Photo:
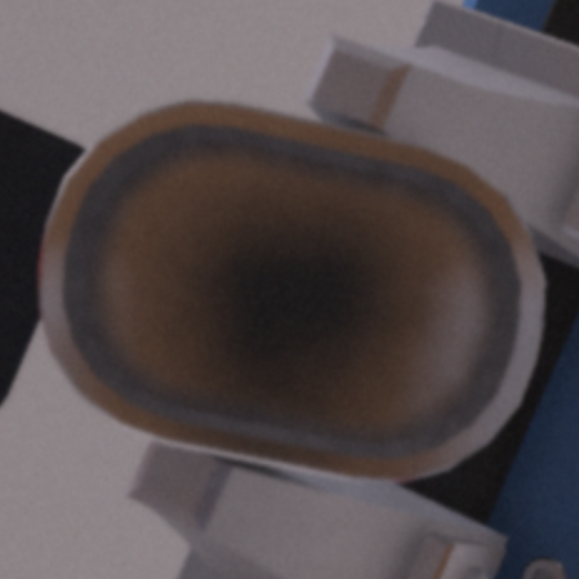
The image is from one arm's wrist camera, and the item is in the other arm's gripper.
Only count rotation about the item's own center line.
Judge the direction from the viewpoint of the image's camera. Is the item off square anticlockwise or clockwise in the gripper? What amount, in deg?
11.8° anticlockwise
